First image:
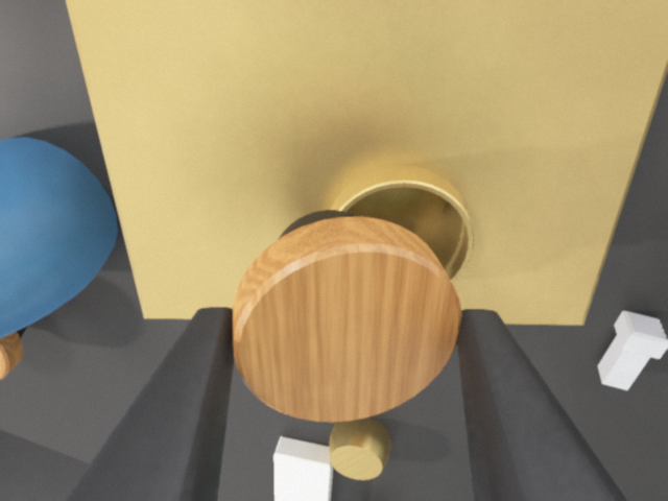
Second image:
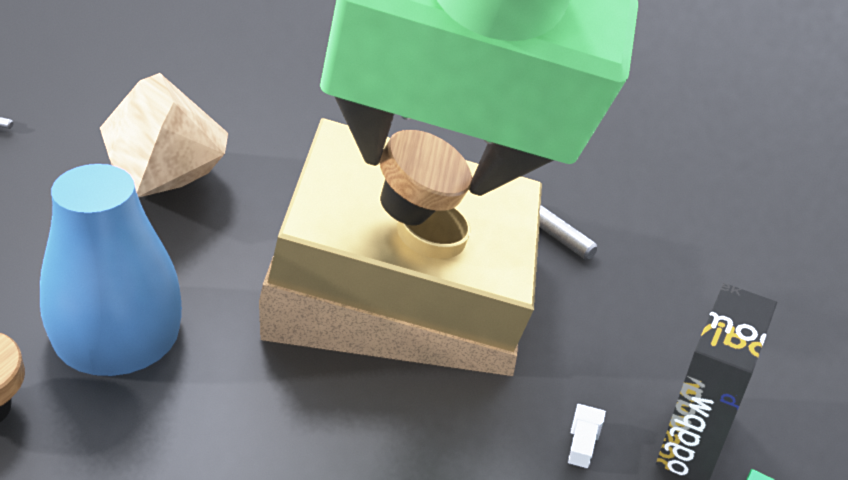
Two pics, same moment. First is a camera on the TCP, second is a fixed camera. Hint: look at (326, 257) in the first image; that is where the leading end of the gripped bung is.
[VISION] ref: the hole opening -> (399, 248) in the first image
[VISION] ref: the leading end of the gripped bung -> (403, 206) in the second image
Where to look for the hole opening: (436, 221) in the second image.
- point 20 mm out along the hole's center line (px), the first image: (407, 303)
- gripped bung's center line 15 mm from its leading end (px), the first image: (337, 297)
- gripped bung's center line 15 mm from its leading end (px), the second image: (417, 183)
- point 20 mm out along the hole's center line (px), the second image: (447, 188)
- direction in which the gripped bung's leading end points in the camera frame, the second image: [-0.44, 0.66, 0.61]
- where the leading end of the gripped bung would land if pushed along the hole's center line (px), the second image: (401, 211)
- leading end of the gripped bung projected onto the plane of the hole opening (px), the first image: (326, 248)
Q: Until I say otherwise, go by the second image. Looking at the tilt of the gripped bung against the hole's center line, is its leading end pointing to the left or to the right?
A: left
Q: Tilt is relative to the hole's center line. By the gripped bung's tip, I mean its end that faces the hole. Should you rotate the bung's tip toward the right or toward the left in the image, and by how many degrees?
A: Toward the right, 11°
